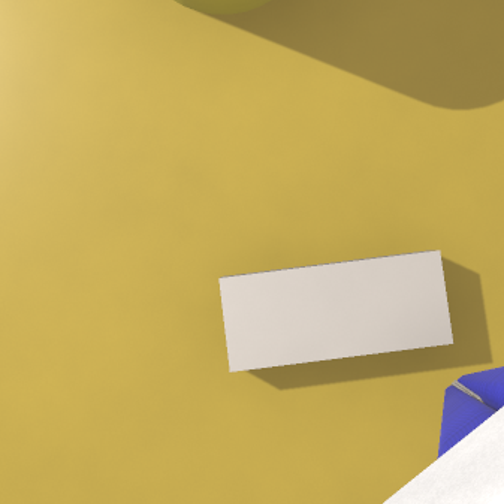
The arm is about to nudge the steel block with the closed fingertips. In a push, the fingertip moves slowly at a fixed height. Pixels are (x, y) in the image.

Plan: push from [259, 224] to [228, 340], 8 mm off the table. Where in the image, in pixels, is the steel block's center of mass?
[333, 308]

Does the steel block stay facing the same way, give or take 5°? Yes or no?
No
